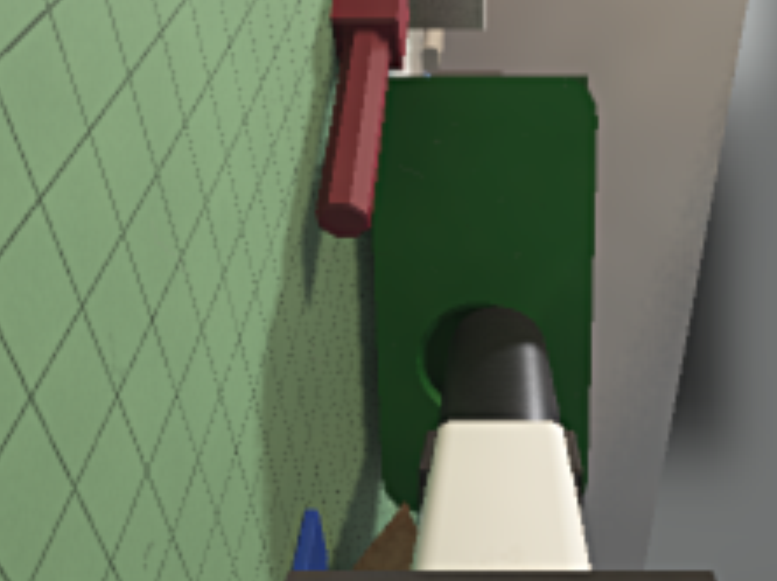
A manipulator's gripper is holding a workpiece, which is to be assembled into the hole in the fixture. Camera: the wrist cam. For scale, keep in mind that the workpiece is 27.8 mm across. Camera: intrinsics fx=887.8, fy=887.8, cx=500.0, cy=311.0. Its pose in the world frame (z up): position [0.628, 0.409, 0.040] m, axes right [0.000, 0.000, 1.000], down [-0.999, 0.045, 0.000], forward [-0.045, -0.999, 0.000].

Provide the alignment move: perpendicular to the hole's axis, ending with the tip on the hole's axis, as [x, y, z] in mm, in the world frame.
[-2.8, -0.6, -5.6]

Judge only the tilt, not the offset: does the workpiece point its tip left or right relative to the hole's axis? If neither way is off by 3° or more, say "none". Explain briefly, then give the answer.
Tip at [497, 353]
30 mm back along its center line: [498, 392]
If it were straight, that would be at [497, 389]
The difference has a component of 1.3 px right
At about 3.99 px/mm, that's 1.3 / 3.99 = 0.3 mm
Its back end leans asin(0.3 / 30) = 1° that way, so its tip points left
=> none

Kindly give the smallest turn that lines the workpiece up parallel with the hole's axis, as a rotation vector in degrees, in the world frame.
[-1, 0, -1]

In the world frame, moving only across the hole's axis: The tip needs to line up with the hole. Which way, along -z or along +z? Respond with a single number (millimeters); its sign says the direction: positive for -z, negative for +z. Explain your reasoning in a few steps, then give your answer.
Move right ≈ -5.5 mm, along [-0.05, -0.01, 1.00]
Move to the far side ≈ 3.1 mm, along [-0.98, -0.21, -0.05]
z: -5.5 × 1.0 + 3.1 × -0.05 = -5.7 mm
=> 5.7

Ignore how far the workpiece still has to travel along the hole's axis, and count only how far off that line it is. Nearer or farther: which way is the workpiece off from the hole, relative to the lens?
Nearer

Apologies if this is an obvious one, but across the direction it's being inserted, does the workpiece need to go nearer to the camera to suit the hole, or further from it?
further

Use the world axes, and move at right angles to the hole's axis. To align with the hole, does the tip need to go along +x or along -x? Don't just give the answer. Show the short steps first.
Move right ≈ -5.5 mm, along [-0.05, -0.01, 1.00]
Move to the far side ≈ 3.1 mm, along [-0.98, -0.21, -0.05]
x: -5.5 × -0.05 + 3.1 × -0.98 = -2.8 mm
=> -x

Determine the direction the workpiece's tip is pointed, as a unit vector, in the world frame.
[0.23, -0.97, -0.01]

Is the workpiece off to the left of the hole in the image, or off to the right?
It's off to the right.

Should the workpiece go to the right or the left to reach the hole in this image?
The left

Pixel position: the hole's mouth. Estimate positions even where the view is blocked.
[477, 361]

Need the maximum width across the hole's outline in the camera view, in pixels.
107

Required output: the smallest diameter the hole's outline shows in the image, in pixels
102

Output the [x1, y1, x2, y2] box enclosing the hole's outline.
[424, 309, 531, 411]

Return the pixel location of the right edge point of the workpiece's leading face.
[546, 355]

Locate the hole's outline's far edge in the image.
[475, 411]

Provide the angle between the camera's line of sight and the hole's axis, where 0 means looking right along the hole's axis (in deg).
18

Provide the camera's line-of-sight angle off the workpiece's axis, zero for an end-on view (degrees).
19

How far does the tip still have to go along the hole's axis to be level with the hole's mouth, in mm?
Can't tell exactly from this far: about 0 to 21 mm. A closer look would help.

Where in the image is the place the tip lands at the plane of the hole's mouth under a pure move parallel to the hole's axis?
[497, 351]
